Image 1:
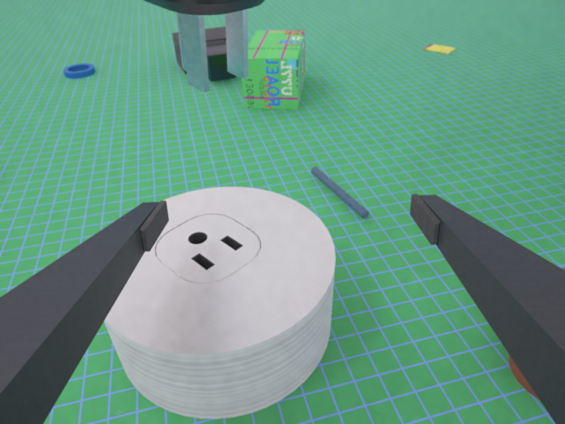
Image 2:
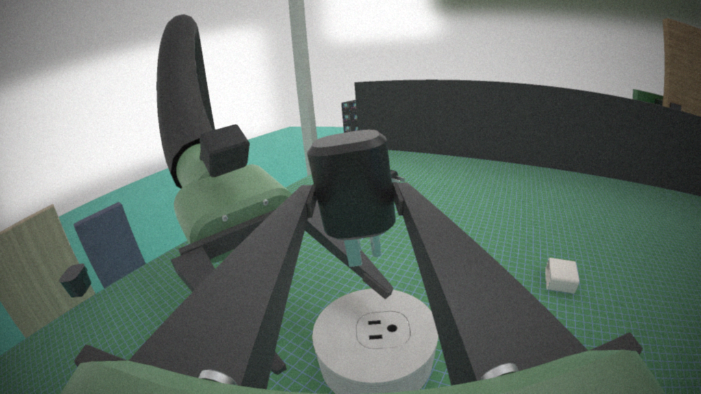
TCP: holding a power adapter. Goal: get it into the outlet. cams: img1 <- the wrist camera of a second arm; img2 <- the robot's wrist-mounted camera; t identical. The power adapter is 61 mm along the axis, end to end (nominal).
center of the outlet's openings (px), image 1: (208, 245)
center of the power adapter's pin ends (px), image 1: (205, 75)
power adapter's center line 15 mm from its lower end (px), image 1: (201, 13)
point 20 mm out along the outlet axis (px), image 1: (200, 198)
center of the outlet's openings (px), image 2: (383, 329)
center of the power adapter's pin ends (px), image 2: (365, 256)
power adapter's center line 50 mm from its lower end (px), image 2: (349, 163)
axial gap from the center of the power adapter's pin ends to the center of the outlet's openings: 60.9 mm
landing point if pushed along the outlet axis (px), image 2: (370, 332)
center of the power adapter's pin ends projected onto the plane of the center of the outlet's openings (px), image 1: (229, 252)
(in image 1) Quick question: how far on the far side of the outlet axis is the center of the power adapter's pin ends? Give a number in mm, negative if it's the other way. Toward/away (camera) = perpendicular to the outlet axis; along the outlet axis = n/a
-5.4
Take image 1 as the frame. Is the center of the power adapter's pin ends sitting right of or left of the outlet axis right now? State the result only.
right
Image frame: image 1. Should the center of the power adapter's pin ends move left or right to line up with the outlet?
left
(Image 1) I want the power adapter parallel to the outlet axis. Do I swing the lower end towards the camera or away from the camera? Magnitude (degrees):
towards, 3.7°
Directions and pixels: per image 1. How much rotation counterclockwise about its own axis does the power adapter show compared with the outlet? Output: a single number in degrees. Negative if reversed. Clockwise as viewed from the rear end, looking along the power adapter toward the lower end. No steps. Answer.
0.0
